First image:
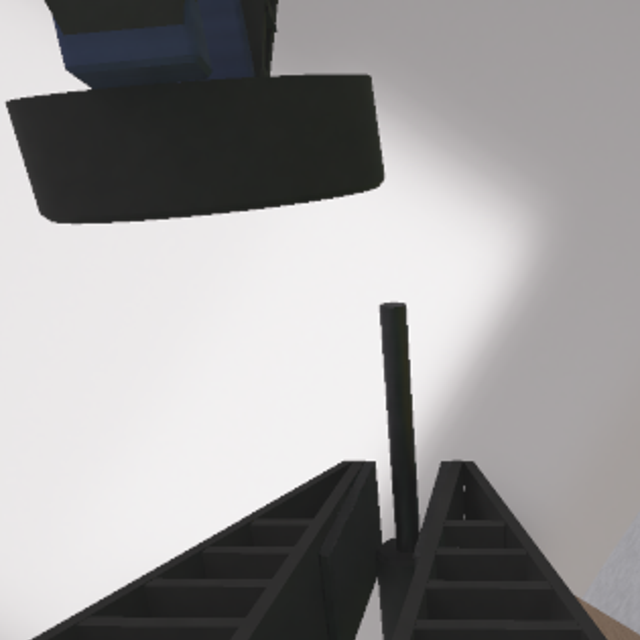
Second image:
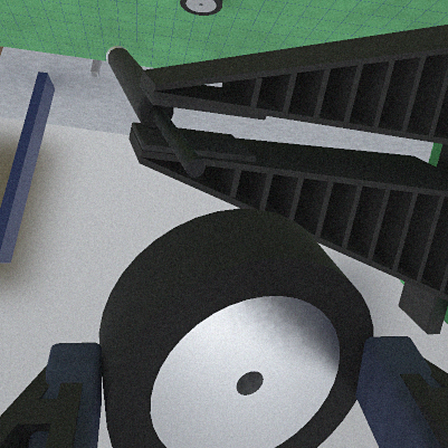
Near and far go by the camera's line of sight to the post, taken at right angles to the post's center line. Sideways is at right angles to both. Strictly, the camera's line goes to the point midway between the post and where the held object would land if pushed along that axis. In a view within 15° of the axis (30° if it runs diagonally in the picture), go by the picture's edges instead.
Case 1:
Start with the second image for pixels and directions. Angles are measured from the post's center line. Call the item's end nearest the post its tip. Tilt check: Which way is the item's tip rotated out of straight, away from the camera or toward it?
The tip is rotated 4° toward the camera.
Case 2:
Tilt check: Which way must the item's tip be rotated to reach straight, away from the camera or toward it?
The tip must be rotated 4° away from the camera.
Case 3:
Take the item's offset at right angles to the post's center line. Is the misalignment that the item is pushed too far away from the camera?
Yes
